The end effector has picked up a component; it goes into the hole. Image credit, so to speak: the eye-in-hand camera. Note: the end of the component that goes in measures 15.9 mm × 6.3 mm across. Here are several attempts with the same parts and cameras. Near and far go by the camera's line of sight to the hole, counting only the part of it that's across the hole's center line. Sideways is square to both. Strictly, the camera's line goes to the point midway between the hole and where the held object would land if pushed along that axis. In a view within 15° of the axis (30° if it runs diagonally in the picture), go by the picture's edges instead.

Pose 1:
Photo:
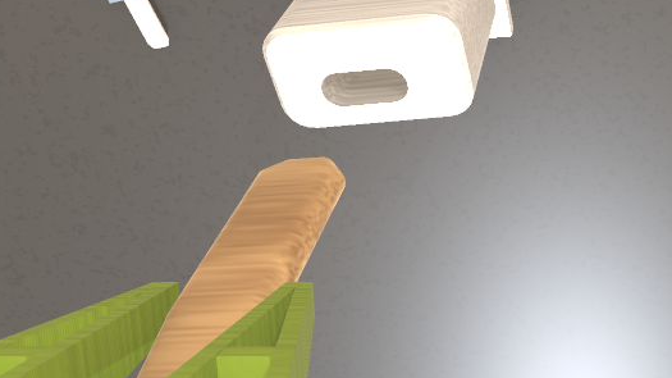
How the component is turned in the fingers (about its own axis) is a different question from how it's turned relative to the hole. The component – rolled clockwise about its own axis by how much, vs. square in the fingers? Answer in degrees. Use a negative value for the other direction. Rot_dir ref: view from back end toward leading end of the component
-7.4

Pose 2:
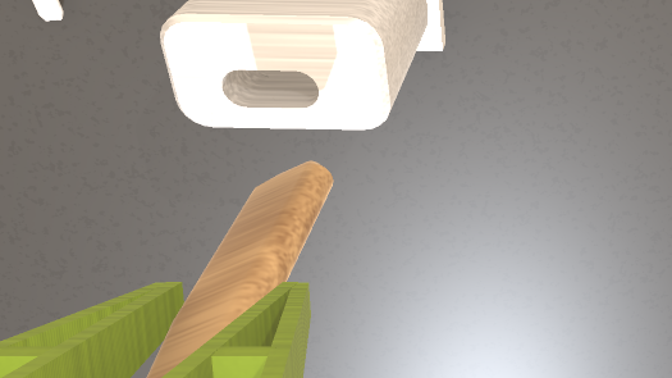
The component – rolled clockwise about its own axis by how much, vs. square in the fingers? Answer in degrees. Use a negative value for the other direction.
-26.0
